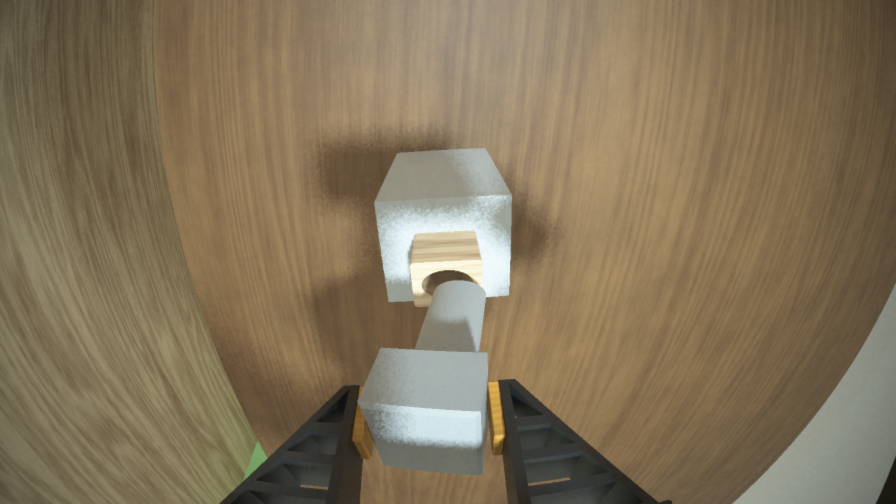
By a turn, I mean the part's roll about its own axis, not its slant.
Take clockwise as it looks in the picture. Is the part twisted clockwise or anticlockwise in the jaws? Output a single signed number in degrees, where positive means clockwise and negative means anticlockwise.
-2
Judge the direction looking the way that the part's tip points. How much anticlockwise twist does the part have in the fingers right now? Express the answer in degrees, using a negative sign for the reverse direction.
2
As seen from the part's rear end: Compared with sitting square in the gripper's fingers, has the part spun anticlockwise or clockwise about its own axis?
Anticlockwise
